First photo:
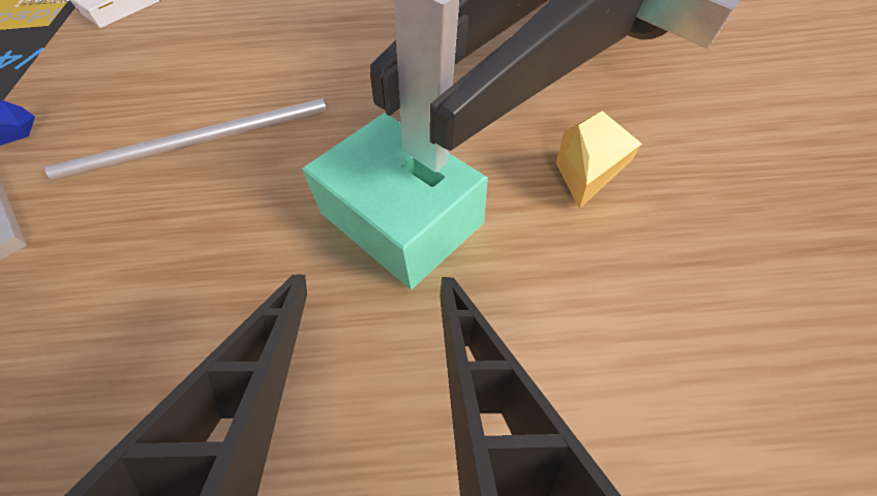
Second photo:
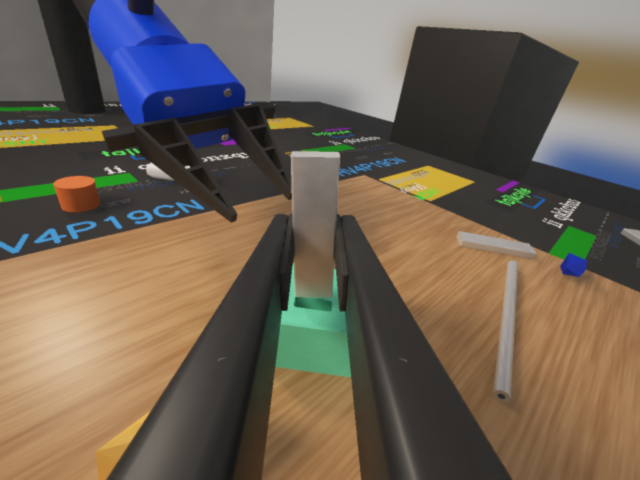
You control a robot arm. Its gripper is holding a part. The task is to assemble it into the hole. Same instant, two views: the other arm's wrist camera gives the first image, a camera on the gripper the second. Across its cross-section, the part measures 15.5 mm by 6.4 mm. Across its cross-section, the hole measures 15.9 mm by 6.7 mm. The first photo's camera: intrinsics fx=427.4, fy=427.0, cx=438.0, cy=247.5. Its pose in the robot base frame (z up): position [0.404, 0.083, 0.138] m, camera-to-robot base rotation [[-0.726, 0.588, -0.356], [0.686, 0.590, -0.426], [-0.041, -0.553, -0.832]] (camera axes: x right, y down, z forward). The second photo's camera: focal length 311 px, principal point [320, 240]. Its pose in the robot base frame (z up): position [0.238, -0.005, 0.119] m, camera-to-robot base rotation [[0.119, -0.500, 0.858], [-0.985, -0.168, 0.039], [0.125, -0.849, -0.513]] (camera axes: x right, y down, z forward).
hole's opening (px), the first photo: [422, 171]
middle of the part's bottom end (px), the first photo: [424, 155]
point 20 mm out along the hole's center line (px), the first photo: [418, 126]
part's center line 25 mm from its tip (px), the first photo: [424, 97]
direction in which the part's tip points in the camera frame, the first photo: [-0.03, 0.49, 0.87]
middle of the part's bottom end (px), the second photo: [313, 292]
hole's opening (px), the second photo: [313, 303]
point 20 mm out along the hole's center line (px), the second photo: [319, 265]
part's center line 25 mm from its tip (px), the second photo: [314, 240]
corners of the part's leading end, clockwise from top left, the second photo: [295, 287], [332, 287], [332, 297], [294, 297]
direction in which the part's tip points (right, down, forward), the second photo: [-0.02, 0.86, 0.51]
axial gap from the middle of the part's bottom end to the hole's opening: 7 mm
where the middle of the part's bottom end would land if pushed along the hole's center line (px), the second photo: [311, 304]
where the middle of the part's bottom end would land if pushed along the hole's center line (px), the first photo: [425, 170]
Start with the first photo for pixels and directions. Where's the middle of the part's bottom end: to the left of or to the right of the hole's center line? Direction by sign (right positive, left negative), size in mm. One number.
1
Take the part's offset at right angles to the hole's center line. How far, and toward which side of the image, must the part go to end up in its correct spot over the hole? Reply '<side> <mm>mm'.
left 1mm
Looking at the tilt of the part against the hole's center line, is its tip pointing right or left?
left
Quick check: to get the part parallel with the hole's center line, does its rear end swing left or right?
left
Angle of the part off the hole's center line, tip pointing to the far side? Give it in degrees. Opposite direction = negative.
5
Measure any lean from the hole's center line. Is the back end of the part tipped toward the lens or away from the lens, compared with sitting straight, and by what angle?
Toward the lens, 5°
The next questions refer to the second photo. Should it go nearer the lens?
No
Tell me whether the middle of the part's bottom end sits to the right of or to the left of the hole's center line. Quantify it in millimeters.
1 mm left
